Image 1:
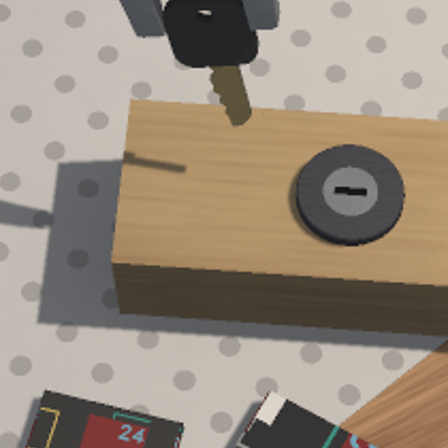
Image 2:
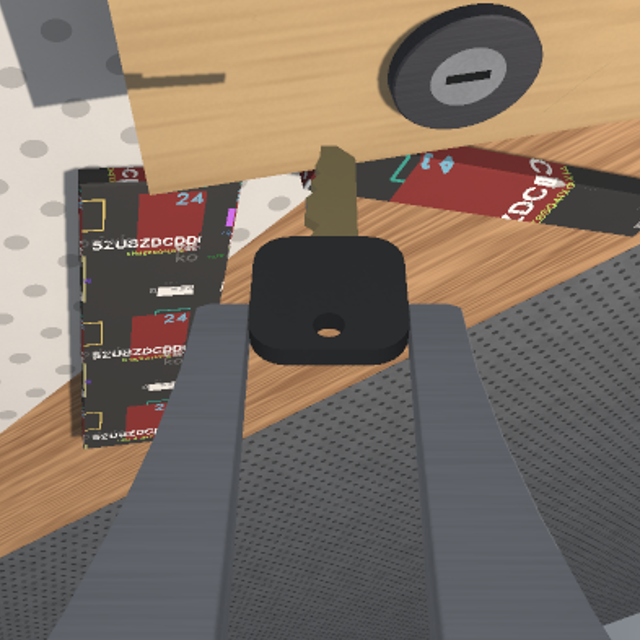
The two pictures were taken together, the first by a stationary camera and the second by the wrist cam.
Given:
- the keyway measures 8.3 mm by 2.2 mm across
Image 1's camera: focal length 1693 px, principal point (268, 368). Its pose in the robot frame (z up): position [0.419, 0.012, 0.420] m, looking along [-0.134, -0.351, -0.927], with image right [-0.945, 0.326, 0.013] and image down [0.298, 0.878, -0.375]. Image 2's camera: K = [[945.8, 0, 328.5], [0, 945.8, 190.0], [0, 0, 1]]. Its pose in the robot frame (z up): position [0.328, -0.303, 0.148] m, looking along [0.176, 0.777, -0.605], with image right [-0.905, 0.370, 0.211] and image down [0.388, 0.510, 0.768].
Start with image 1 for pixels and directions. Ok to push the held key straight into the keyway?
No. Swing the held key's tail end 12° to the right and 12° toward the viewer, pivoting on its tip. Shift the held key 29.4 mm to the right and 7.7 mm toward the viewer. Then slide it straight in.
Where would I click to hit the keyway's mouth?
(350, 191)
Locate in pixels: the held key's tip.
(237, 122)
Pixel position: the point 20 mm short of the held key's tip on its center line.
(221, 66)
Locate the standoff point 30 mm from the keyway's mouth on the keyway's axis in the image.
(358, 132)
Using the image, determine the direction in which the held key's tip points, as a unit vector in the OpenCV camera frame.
[0.18, 0.56, 0.81]
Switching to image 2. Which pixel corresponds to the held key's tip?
(328, 151)
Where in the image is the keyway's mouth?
(468, 77)
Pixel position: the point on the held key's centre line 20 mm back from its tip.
(328, 237)
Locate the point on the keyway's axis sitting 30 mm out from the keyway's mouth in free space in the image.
(525, 208)
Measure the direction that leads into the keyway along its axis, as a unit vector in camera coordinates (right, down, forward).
[-0.21, -0.77, 0.60]
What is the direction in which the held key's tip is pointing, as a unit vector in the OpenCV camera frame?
[0.00, -0.64, 0.77]
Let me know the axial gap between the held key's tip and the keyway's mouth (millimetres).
18.1
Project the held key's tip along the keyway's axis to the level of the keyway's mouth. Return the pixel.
(306, 70)
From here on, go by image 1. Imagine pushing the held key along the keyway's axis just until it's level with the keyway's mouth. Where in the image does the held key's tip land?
(237, 158)
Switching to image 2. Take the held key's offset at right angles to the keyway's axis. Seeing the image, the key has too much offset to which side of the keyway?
The left
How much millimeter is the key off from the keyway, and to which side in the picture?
25.9 mm to the left
